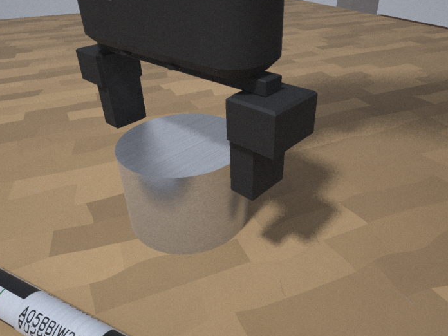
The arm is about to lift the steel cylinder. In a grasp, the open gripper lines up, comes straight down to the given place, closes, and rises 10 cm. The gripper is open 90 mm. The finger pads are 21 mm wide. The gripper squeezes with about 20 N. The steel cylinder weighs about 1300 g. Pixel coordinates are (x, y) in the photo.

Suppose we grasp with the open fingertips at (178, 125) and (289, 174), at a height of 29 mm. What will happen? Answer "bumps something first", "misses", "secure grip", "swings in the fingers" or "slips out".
slips out
